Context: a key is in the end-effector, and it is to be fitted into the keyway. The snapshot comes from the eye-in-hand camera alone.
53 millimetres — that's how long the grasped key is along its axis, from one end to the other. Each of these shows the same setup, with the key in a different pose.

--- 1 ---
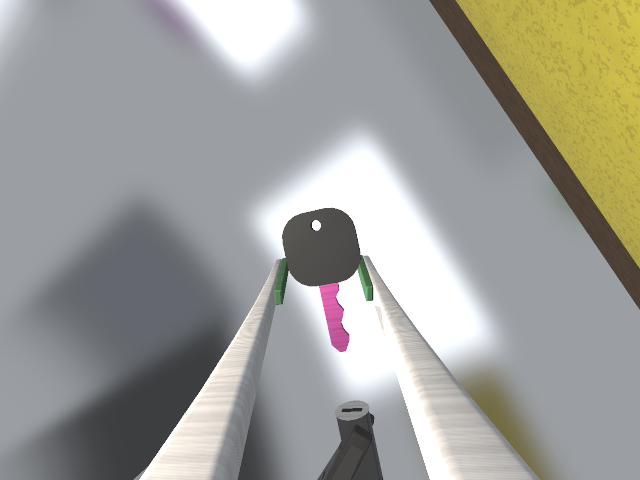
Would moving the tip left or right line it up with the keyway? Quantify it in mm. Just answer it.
1 mm left

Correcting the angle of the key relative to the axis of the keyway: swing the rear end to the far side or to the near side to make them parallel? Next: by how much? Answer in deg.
1 degree to the far side
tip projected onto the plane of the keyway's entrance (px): (356, 412)
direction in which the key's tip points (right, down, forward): [0.21, 0.98, 0.02]
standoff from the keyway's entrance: 23 mm

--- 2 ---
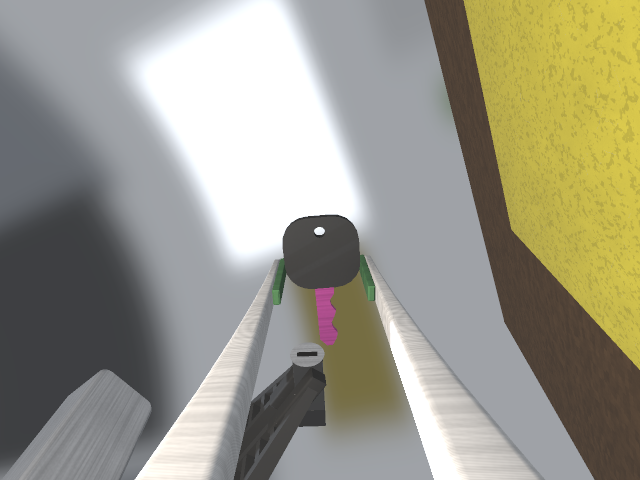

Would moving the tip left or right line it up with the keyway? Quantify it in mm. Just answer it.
9 mm left

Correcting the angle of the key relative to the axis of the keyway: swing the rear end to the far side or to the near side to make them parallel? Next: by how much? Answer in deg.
4 degrees to the near side
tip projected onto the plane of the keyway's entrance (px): (330, 344)
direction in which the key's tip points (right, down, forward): [0.09, 0.94, 0.32]
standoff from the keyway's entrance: 0 mm

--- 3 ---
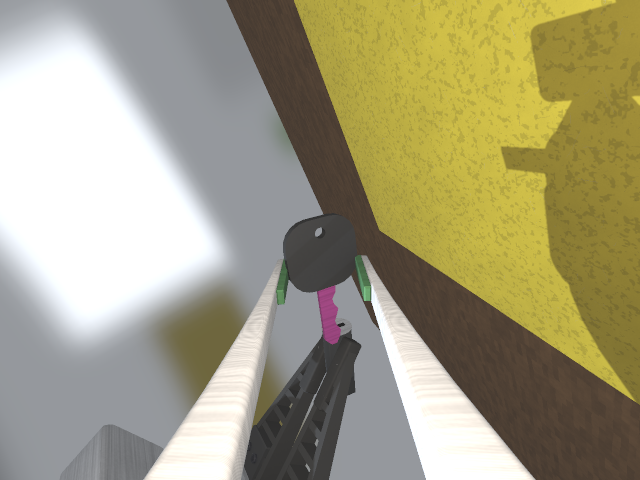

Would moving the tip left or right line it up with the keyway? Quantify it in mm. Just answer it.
2 mm right

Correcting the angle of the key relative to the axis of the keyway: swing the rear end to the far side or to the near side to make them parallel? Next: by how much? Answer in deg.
1 degree to the far side
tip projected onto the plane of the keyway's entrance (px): (333, 342)
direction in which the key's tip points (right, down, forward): [0.14, 0.93, 0.34]
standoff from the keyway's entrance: 0 mm

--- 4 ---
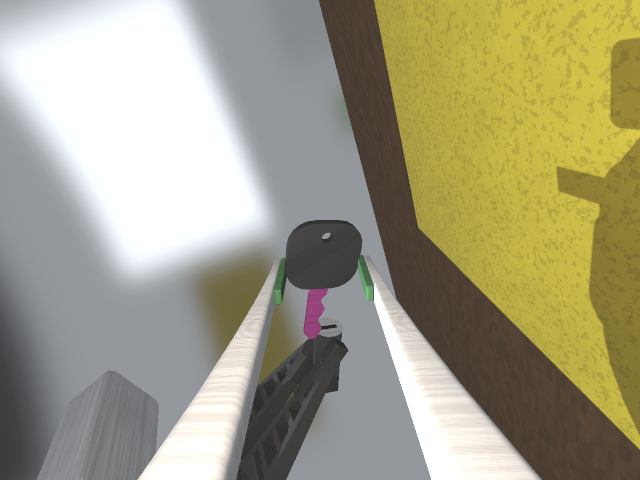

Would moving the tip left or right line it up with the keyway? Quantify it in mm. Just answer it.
7 mm right

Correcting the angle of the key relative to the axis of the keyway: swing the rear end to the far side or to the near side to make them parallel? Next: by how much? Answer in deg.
5 degrees to the far side
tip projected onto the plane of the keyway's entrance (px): (311, 342)
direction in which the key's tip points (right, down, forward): [-0.11, 0.88, 0.46]
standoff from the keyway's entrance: 3 mm

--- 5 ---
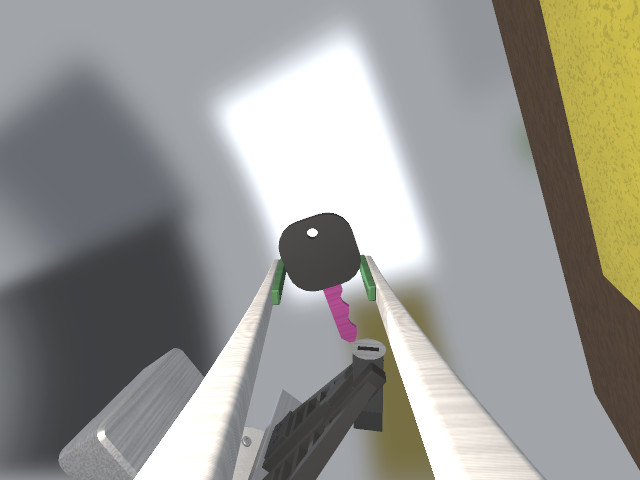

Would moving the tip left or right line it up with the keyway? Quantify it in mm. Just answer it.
6 mm right

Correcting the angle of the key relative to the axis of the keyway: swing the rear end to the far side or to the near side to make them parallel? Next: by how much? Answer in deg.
3 degrees to the far side
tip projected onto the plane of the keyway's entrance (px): (352, 341)
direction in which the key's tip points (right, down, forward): [0.33, 0.90, 0.29]
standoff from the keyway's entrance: 0 mm

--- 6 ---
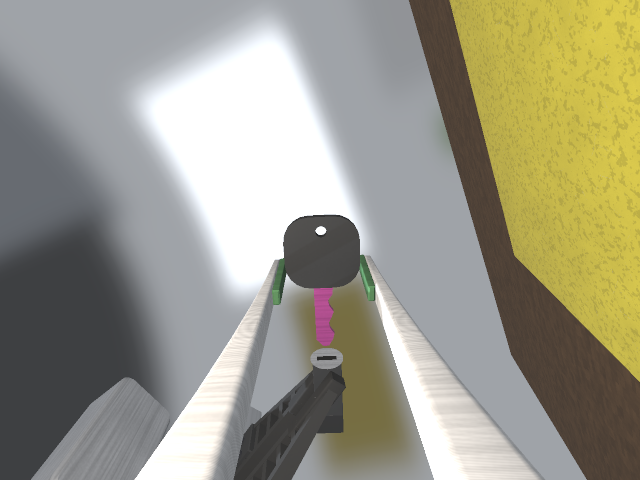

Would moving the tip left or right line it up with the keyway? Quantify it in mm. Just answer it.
0 mm

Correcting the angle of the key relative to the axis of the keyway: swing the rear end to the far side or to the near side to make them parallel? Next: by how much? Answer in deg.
0 degrees
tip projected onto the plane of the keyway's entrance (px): (326, 358)
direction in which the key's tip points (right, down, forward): [0.05, 0.95, 0.31]
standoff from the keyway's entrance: 7 mm
